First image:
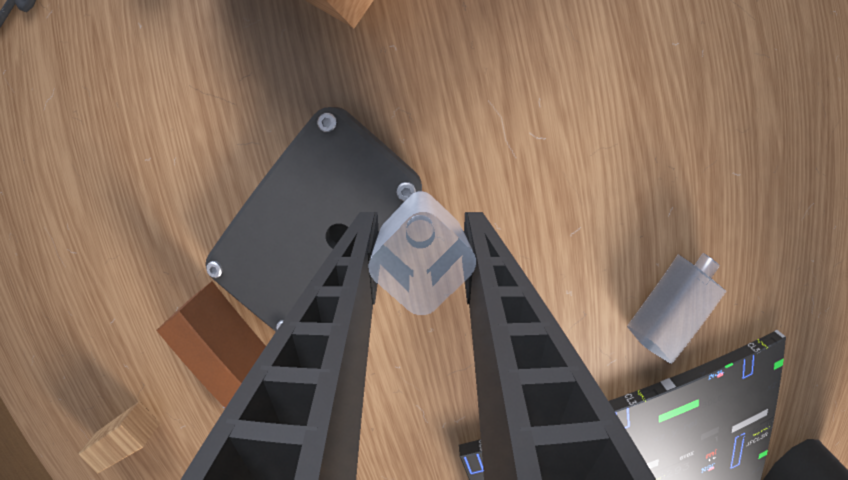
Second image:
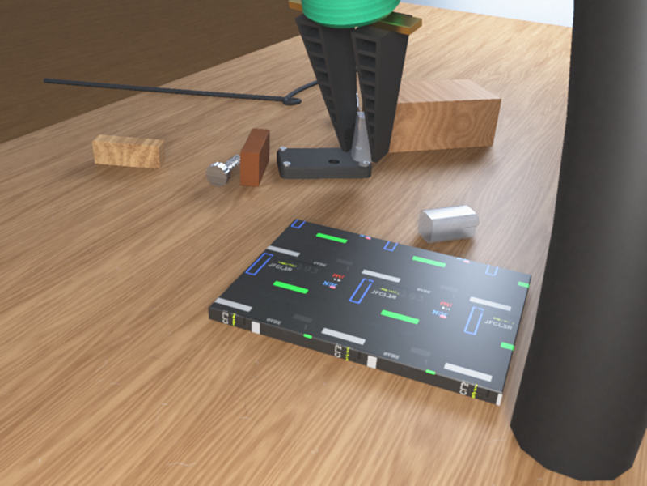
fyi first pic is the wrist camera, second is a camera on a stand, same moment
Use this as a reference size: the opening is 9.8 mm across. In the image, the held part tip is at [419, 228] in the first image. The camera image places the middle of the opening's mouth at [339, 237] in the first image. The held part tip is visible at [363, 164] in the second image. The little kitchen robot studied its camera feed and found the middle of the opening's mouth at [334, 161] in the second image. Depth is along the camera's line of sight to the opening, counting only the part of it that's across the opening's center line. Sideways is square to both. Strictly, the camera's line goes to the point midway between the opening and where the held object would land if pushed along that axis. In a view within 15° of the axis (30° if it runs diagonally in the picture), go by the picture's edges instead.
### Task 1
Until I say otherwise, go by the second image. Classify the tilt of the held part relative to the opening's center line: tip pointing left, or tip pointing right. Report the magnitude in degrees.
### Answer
left, 4 degrees
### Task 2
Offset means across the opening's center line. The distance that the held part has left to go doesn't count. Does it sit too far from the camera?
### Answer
No.
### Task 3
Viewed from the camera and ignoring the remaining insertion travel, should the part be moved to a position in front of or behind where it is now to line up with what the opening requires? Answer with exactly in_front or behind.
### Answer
behind
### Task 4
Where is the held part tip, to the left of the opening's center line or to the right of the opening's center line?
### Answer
right
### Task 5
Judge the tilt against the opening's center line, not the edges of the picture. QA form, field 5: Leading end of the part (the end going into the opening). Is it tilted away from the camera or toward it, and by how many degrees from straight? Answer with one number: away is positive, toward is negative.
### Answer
-2°
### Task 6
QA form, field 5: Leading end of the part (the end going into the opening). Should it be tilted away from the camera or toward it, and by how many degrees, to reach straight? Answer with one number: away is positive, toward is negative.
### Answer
2°
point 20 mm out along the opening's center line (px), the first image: [327, 256]
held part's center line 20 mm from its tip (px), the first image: [420, 242]
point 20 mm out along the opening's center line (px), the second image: [335, 139]
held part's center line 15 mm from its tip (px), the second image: [365, 148]
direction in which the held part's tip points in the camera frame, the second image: [-0.12, 0.88, 0.46]
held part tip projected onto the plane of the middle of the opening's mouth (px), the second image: [362, 169]
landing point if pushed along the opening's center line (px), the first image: [420, 224]
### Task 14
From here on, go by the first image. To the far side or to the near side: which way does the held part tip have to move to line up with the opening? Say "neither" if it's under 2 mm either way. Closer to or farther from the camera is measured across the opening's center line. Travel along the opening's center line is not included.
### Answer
far side
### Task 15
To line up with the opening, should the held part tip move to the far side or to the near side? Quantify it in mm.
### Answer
far side, 14 mm
